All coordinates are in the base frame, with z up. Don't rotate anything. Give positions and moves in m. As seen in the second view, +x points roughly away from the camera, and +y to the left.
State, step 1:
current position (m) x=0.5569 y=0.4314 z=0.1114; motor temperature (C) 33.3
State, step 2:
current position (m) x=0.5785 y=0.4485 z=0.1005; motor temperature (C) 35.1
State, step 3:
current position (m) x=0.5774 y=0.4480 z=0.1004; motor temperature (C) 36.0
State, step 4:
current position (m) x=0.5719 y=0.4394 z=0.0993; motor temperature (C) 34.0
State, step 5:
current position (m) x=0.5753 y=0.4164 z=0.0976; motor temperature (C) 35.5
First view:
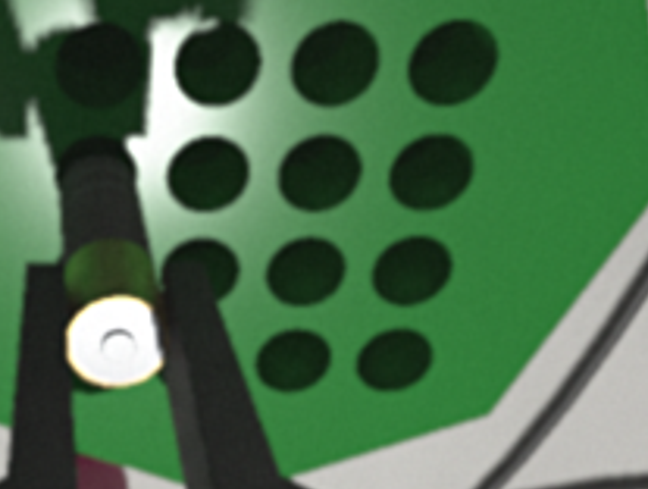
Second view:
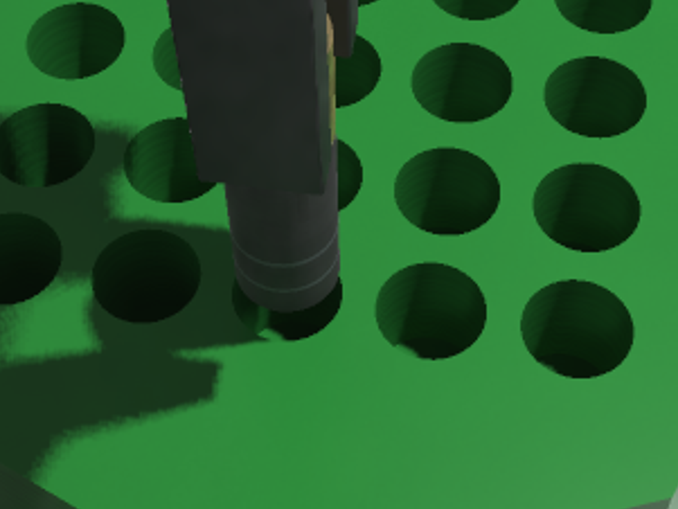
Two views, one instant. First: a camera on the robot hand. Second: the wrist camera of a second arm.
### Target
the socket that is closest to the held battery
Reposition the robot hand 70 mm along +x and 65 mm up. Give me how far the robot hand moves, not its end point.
x=0.0700 y=0.0000 z=0.0650
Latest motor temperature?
35.5 C
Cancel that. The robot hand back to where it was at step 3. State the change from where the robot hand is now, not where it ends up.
x=0.0021 y=0.0316 z=0.0028
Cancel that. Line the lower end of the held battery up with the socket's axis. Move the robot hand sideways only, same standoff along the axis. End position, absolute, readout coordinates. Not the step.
x=0.5753 y=0.4168 z=0.0976
